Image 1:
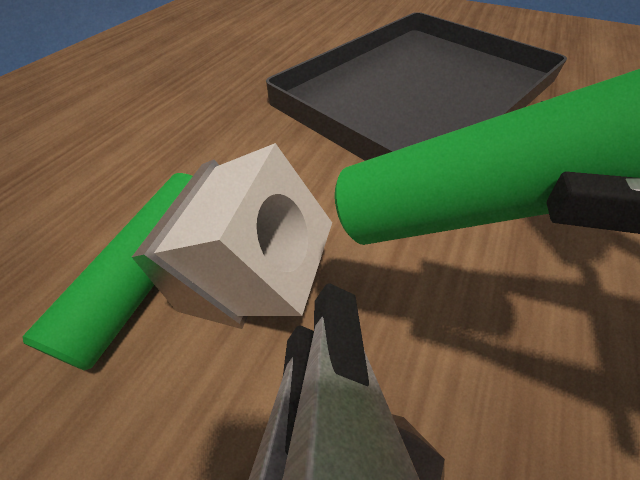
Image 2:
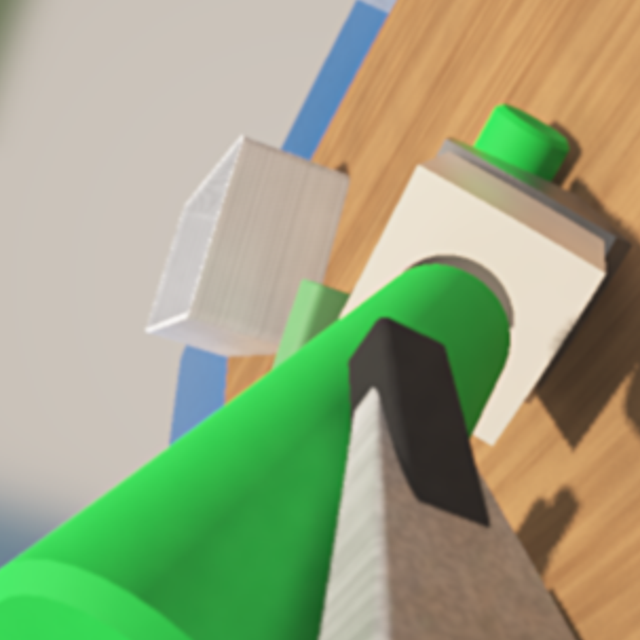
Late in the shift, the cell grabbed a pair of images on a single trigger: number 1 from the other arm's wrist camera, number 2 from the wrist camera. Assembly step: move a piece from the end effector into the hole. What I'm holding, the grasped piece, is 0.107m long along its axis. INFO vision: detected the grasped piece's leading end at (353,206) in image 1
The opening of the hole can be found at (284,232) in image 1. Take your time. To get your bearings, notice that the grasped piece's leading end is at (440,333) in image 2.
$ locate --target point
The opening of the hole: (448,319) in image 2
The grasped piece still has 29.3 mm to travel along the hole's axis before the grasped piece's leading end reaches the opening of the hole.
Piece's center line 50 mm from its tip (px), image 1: (506,168)
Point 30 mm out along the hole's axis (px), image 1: (349,220)
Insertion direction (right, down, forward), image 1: [-0.83, 0.13, 0.54]
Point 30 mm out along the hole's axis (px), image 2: (419,362)
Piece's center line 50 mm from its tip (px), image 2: (353,438)
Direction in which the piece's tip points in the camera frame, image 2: [0.39, -0.23, 0.89]
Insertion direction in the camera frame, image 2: [0.36, -0.25, 0.90]
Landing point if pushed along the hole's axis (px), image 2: (466,294)
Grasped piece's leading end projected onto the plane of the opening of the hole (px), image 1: (291,220)

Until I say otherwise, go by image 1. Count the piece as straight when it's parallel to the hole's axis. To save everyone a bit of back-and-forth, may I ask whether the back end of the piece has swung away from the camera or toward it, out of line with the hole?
Toward

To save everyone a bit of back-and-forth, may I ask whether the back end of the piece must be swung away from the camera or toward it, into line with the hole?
Away

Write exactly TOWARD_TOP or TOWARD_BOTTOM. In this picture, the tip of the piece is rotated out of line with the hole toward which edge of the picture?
TOWARD_BOTTOM

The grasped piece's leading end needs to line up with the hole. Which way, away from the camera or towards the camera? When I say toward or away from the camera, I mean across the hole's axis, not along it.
Towards

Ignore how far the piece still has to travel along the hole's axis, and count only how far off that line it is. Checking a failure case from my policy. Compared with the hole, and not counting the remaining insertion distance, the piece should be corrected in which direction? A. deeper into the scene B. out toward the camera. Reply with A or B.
B

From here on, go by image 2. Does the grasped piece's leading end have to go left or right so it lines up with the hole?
Left

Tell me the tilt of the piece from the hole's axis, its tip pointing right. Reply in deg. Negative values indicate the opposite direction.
2

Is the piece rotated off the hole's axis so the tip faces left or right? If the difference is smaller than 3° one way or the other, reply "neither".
neither
